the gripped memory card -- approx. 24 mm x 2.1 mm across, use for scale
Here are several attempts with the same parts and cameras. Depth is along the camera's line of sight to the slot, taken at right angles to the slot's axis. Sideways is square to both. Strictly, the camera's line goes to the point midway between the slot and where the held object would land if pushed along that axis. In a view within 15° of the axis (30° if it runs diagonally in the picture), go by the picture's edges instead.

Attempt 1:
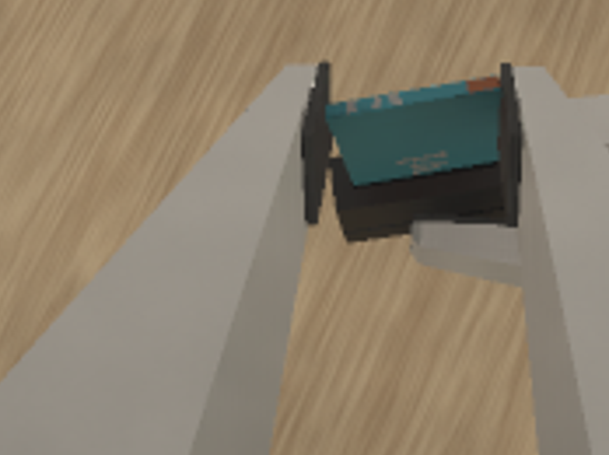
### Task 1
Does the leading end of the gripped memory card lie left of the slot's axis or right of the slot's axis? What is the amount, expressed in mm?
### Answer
0.0 mm

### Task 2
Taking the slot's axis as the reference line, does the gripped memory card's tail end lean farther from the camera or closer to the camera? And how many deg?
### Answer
0 deg

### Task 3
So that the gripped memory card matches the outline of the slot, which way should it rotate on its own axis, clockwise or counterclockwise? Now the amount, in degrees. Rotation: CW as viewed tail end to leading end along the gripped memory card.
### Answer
0 deg

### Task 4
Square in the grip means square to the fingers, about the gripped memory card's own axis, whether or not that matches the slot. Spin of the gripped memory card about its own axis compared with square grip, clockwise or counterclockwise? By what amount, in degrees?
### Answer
Counterclockwise, 10 deg

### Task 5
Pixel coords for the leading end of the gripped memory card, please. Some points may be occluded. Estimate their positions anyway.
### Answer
(425,167)

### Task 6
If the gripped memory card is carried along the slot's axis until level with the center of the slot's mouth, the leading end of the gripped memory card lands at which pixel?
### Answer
(425,169)

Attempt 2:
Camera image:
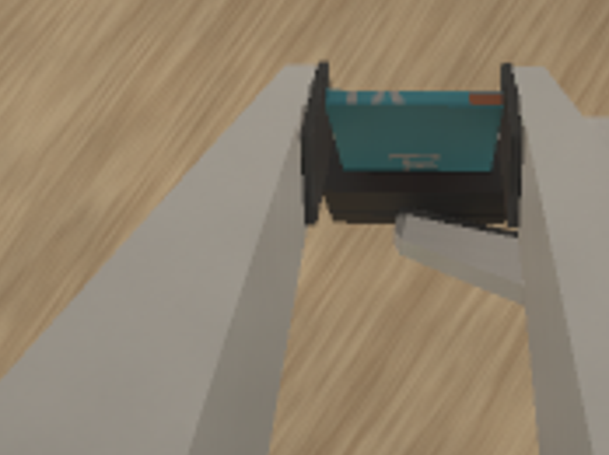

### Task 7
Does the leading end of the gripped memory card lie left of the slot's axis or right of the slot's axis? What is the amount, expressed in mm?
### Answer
0.0 mm

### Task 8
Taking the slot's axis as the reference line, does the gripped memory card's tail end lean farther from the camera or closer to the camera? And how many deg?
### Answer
0 deg

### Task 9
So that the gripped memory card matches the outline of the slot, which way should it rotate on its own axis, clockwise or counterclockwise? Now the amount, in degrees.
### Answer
0 deg

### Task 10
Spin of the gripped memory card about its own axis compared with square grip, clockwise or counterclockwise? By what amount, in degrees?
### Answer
0 deg

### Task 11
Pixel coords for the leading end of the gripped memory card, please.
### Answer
(417,164)

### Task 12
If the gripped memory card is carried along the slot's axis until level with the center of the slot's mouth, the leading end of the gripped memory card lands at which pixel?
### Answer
(417,165)

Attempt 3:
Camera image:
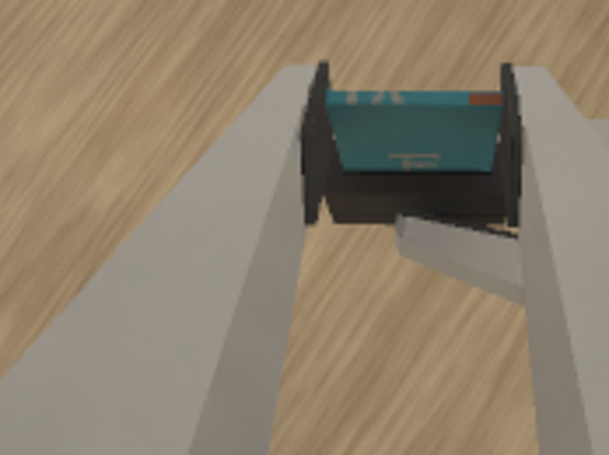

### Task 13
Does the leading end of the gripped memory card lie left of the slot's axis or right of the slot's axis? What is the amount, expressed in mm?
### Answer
0.0 mm

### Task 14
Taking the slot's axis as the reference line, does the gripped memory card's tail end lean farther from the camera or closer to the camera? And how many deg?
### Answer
0 deg

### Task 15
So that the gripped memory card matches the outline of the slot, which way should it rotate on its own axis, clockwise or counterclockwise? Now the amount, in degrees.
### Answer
0 deg

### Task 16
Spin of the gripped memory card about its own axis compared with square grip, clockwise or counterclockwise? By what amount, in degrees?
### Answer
0 deg

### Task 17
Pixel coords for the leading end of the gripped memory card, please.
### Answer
(417,164)

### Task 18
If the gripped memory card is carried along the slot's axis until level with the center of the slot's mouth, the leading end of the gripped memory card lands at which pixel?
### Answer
(417,167)

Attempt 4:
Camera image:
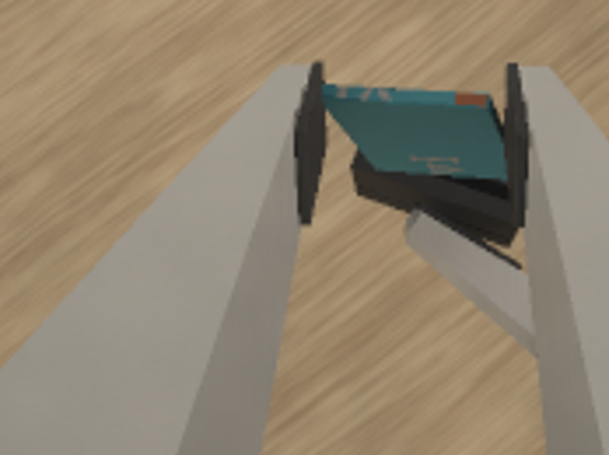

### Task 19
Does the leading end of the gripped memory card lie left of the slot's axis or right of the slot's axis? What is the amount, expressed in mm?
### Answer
Right, 0.3 mm

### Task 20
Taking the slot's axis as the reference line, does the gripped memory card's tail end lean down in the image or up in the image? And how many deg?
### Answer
Up, 4 deg

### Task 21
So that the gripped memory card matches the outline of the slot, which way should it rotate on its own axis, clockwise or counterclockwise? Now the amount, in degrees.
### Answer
Clockwise, 12 deg

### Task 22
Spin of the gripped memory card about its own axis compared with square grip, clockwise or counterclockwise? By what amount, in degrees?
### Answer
Clockwise, 8 deg

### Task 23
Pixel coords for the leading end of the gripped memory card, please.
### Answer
(448,169)

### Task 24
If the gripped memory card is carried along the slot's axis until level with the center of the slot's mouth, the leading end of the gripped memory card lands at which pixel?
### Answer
(445,184)

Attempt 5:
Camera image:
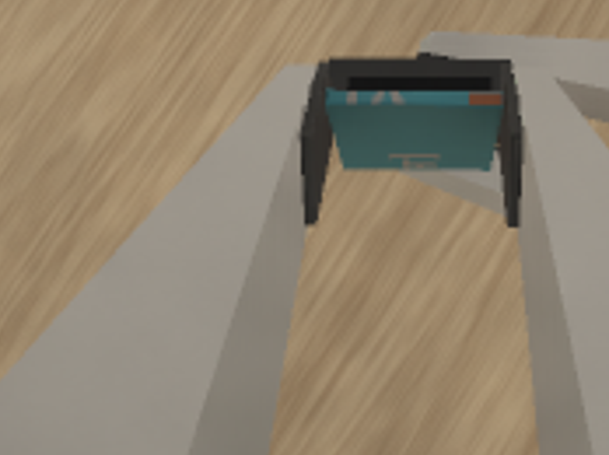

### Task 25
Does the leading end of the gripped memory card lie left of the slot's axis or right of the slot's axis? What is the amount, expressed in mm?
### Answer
Left, 0.4 mm

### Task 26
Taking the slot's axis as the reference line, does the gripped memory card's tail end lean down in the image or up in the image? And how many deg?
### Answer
Up, 4 deg

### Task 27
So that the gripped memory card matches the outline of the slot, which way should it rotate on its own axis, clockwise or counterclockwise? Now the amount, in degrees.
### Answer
Counterclockwise, 1 deg

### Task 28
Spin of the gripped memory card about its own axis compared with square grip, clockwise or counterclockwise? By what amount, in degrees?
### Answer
0 deg

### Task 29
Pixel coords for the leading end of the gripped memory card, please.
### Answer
(417,164)

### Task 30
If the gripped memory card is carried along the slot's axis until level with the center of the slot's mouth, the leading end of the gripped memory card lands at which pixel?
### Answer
(416,168)

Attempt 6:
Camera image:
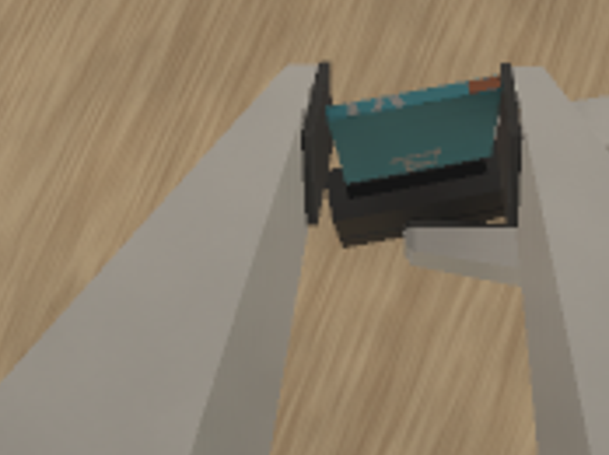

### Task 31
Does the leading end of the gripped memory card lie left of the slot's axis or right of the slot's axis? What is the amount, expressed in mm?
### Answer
Right, 0.2 mm

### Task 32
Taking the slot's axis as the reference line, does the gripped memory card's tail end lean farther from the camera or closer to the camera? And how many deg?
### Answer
0 deg

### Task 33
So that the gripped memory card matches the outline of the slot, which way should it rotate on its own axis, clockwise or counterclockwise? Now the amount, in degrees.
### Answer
0 deg

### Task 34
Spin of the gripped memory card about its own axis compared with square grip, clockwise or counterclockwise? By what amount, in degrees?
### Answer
Counterclockwise, 12 deg

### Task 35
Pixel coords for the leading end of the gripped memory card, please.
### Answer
(417,164)

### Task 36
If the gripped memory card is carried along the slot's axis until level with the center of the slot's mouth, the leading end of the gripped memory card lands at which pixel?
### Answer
(418,179)

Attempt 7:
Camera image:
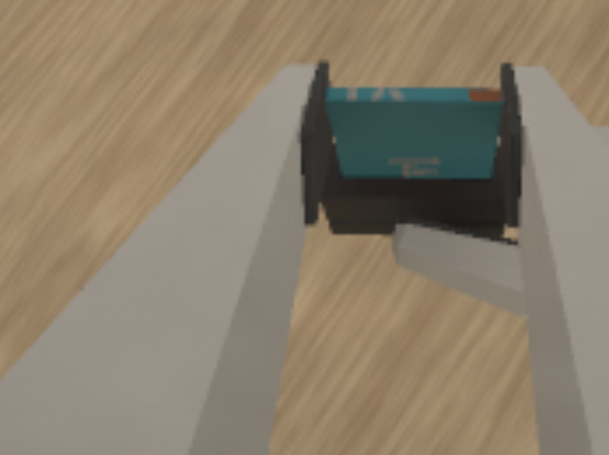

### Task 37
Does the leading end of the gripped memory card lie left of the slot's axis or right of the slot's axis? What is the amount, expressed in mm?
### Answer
Right, 0.1 mm

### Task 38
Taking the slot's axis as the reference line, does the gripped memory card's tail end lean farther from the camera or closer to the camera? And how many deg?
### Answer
0 deg

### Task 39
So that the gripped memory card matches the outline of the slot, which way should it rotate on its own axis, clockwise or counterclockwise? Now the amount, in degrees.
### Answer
0 deg

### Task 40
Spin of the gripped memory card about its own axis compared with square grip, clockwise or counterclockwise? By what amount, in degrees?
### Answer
0 deg

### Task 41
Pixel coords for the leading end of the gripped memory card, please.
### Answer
(416,172)

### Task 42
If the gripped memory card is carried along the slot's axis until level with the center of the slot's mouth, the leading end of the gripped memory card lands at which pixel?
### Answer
(416,172)

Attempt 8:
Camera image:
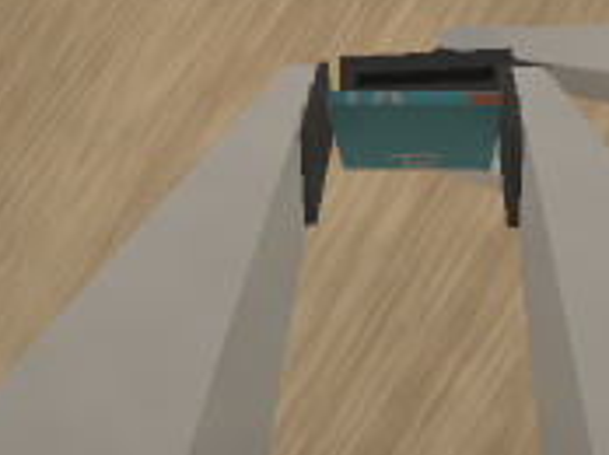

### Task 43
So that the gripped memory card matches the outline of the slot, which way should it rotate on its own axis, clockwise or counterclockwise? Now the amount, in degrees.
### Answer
0 deg

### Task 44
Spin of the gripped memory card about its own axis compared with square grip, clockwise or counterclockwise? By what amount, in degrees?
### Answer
0 deg

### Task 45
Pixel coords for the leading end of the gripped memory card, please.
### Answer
(417,164)

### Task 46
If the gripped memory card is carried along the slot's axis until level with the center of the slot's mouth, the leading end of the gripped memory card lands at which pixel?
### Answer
(426,177)
